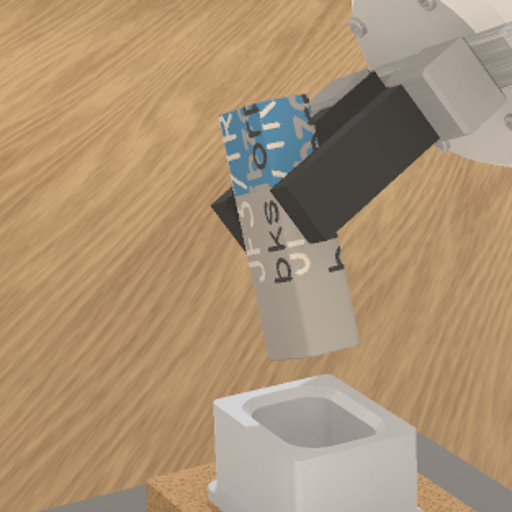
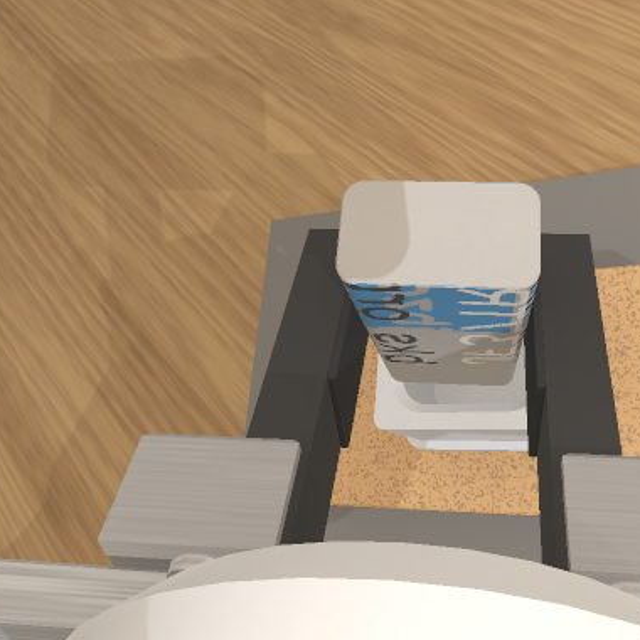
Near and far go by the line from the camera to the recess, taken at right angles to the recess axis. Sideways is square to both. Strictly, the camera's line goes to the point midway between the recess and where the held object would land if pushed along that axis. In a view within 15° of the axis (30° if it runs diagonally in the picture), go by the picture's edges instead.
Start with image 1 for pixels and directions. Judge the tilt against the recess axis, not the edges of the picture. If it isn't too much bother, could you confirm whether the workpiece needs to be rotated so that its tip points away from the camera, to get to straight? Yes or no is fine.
Yes
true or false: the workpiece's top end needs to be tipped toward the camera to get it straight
true
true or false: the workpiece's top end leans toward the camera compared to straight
false
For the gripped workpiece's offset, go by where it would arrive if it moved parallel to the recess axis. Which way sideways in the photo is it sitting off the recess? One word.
right
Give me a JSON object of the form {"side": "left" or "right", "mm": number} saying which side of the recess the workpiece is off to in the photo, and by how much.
{"side": "right", "mm": 0.8}
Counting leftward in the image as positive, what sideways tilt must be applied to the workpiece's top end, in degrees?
-10°
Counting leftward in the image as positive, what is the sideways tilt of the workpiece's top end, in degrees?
10°
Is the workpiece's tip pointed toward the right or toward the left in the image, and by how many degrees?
Toward the right, 10°
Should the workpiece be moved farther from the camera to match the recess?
No
